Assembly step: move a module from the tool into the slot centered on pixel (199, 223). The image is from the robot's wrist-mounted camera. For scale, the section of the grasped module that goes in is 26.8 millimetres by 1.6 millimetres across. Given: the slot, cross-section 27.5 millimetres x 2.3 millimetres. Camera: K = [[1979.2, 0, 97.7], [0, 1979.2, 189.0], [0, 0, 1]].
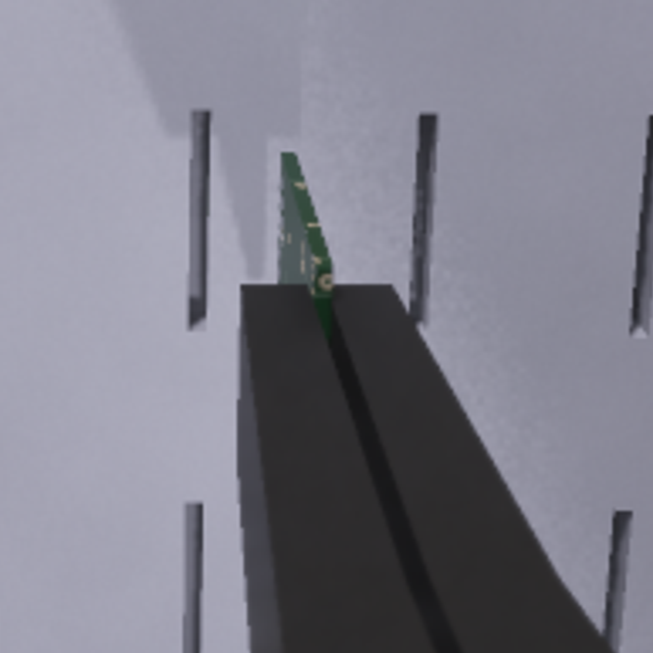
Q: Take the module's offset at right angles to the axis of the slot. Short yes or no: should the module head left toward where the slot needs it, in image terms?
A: Yes
